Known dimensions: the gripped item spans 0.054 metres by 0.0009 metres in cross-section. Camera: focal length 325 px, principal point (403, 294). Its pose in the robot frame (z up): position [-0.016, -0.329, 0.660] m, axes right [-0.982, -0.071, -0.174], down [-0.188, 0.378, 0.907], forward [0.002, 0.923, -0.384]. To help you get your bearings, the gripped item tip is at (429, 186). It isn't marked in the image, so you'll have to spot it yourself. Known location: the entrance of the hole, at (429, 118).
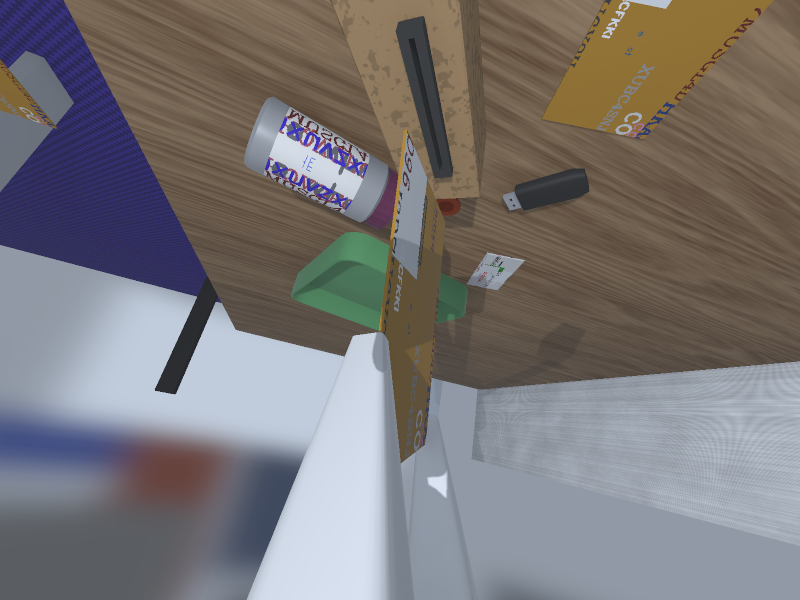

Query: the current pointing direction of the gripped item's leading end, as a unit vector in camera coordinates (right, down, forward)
[0.11, -0.97, 0.22]

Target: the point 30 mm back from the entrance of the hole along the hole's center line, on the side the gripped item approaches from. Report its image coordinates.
(417, 179)

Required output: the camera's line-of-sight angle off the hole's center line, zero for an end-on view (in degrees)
39°

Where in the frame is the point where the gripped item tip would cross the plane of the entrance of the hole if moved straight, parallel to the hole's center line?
(441, 117)

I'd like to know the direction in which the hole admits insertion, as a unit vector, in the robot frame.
[0.00, 0.00, -1.00]

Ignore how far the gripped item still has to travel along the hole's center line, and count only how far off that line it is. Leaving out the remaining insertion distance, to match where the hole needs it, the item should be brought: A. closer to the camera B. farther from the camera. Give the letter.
B

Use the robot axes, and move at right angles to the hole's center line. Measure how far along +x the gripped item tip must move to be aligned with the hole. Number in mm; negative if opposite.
4.5

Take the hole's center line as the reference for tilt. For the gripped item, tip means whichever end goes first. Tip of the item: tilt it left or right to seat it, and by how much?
Right by 4°

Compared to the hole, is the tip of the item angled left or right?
Left.

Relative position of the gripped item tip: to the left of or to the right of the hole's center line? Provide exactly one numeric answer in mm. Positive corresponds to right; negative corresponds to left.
4.5

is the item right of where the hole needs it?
yes

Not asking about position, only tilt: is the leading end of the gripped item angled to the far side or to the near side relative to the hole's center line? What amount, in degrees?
near side, 10°

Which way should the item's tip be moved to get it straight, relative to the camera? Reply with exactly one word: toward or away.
away

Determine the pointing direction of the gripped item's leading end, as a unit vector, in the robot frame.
[0.08, -0.18, -0.98]

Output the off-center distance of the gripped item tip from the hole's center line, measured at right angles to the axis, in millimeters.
4.7 mm
